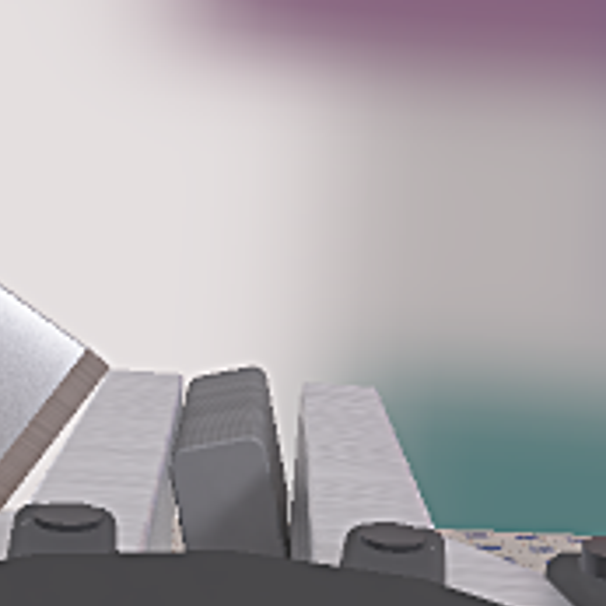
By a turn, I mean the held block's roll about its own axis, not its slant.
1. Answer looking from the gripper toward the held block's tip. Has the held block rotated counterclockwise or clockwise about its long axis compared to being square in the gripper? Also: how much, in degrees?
counterclockwise, 14.8°
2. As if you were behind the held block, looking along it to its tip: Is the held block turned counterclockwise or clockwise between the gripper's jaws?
counterclockwise
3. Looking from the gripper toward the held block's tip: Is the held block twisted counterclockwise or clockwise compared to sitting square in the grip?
counterclockwise
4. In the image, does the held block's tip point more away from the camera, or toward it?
away
